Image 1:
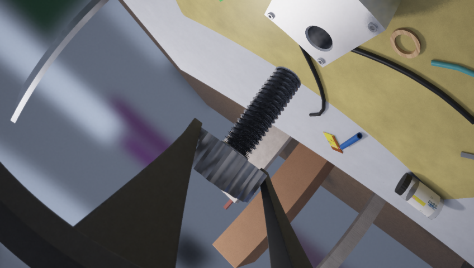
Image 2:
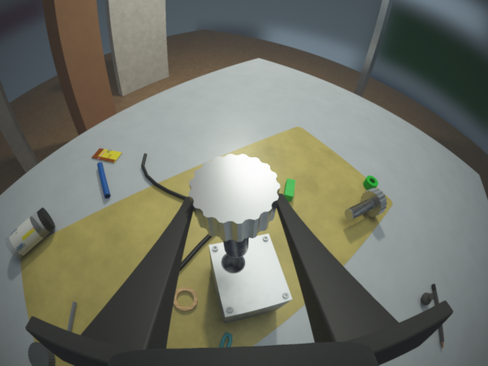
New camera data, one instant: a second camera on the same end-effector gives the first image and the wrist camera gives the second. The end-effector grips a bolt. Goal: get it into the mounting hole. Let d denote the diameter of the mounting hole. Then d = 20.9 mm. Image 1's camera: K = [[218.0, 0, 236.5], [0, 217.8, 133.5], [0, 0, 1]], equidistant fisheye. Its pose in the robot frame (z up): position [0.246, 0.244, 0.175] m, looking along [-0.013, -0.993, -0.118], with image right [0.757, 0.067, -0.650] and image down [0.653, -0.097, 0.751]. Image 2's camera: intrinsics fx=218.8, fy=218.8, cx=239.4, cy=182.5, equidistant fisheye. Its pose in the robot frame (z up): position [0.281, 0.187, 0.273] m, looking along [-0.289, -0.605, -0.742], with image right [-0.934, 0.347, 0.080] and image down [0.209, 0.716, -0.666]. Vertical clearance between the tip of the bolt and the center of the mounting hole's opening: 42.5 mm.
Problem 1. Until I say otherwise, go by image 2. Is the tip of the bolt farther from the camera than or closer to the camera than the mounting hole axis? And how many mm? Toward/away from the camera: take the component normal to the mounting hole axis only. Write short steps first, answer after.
Image 2: tip at x=236, y=247, mounting hole at x=233, y=262
Image 1: tip at x=288, y=76, mounting hole at x=318, y=38
Let g be the gap along the axis, d the offset away from image 2's camera, and s the offset to the right in image 2
s ≈ 0.5 mm
In image 2 it looks 12.5 mm out along the axis: 0.36 g + 0.93 d = 12.5
In image 1 it looks 30.7 mm out along the axis: 0.77 g + 0.57 d - 0.29 s = 30.7
Solving: g = 42.2 mm, d = -2.9 mm
Final answer: Closer, 2.9 mm
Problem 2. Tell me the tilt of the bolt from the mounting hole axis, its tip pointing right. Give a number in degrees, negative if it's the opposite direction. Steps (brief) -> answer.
Tip at x=236, y=247
50 mm back along its center line: x=235, y=213
If it were straight, that would be at x=241, y=213
The difference has a component of 6.5 px left
At about 1.62 px/mm, that's 6.5 / 1.62 = 4.0 mm
Its back end leans asin(4.0 / 50) = 5° that way, so its tip points right
Final answer: 5
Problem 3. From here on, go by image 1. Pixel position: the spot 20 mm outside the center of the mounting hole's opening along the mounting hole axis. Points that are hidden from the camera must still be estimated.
x=304, y=55
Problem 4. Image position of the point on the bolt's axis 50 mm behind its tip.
x=242, y=139
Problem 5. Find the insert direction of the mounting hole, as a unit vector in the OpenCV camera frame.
[0.65, -0.75, 0.12]
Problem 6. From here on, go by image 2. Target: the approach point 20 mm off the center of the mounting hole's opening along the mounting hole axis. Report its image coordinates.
x=234, y=254
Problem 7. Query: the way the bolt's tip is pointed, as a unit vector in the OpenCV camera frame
[0.00, 0.66, 0.75]
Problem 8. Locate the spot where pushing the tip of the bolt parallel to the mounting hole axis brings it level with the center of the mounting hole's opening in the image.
x=233, y=265
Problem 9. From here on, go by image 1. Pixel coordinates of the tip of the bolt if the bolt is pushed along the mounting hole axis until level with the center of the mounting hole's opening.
x=321, y=37
